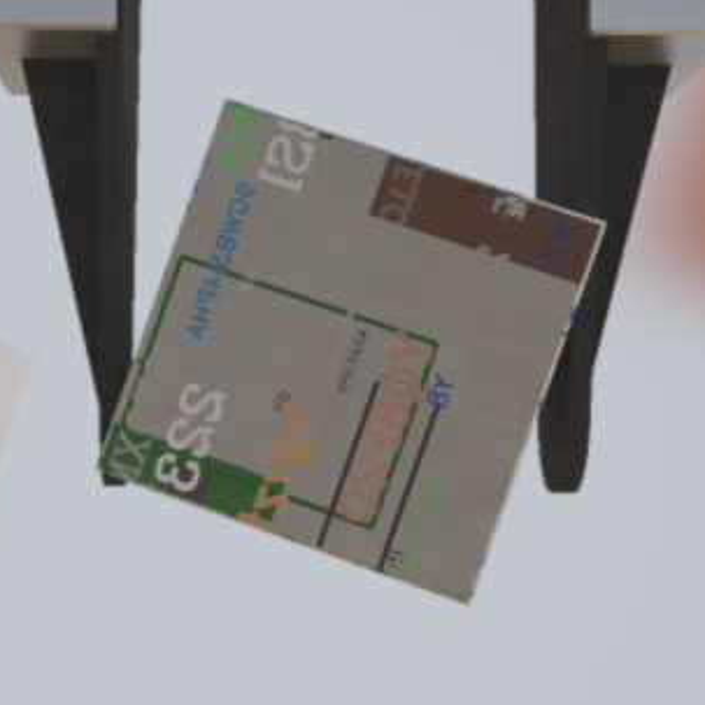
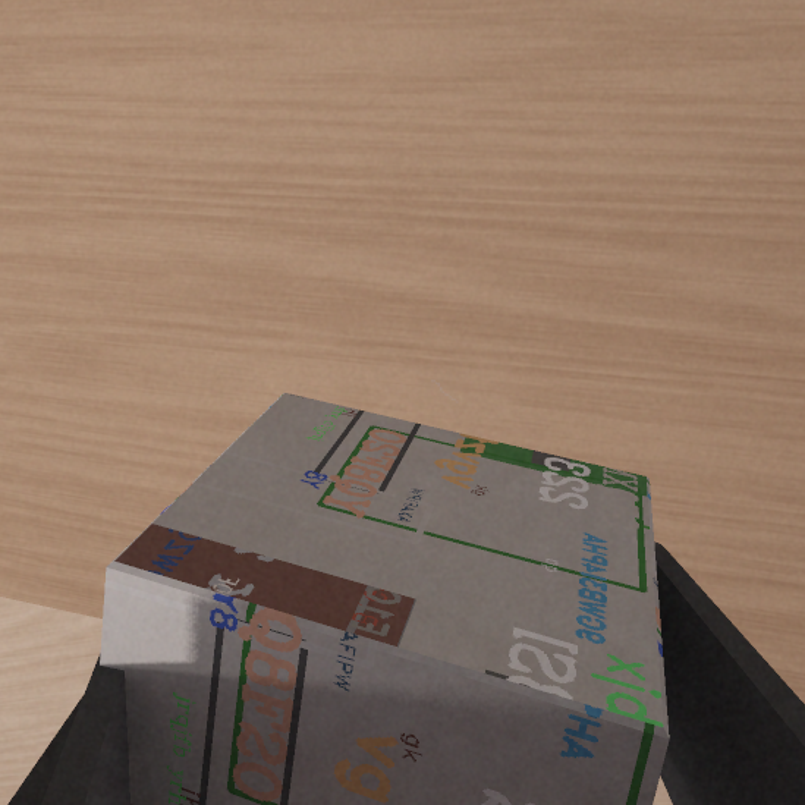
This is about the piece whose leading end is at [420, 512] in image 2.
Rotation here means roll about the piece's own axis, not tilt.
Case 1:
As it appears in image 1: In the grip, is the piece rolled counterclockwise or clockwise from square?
clockwise
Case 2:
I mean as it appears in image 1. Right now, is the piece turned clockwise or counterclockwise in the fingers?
clockwise
